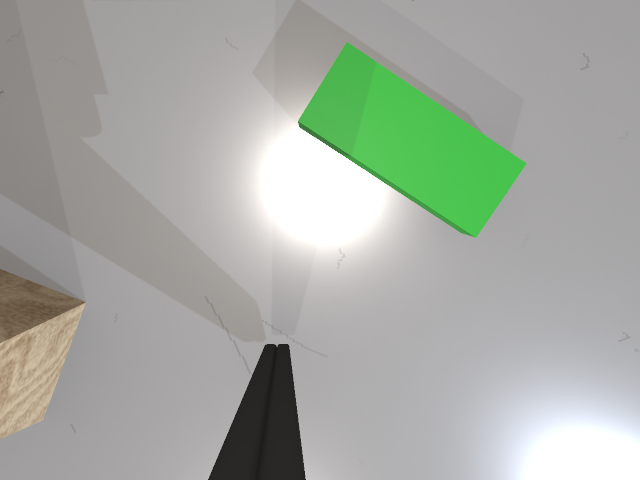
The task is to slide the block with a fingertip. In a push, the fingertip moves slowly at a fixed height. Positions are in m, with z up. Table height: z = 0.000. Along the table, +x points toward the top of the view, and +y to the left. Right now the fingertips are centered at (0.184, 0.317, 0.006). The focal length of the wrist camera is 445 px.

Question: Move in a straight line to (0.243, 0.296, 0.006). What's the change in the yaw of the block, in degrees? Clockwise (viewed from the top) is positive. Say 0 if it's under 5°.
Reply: 25
